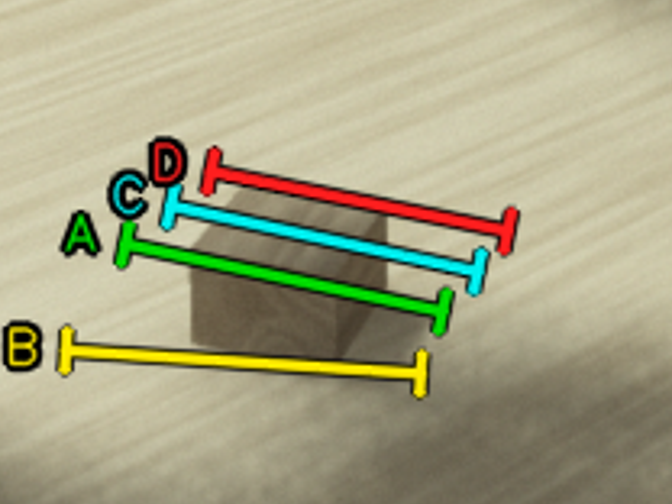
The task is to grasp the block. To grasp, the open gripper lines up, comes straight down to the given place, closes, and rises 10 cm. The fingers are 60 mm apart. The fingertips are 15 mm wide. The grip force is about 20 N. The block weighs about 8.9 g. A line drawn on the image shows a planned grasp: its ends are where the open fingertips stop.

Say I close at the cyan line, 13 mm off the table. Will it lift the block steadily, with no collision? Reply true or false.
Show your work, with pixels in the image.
Open fingertips: (170, 206) and (477, 271)
Way in: clear.
The fingers overlap it by 6 mm from their tips.
Width at the pads: 26 mm
Once gripped, the pads press on it head-on.
Weight: about 8.9 g
Center of mass: (291, 270), 9 mm horizontally from the middle of where it's gripped
The pads can hold that.
Answer: true
